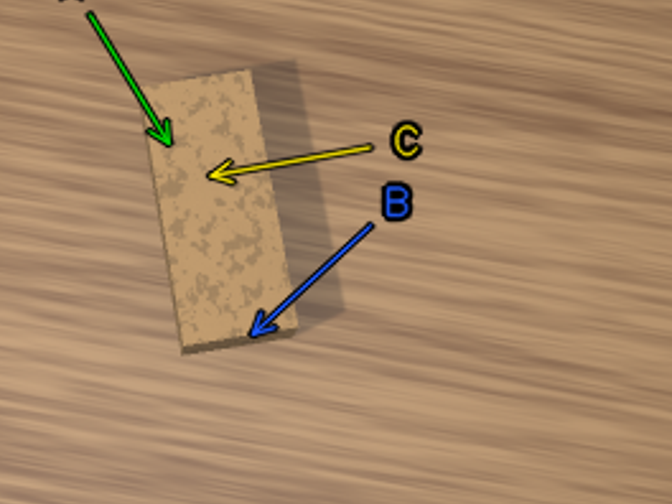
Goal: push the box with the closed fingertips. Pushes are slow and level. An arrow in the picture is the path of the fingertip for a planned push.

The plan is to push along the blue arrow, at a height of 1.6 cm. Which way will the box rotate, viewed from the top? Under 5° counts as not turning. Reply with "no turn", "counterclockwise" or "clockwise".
clockwise
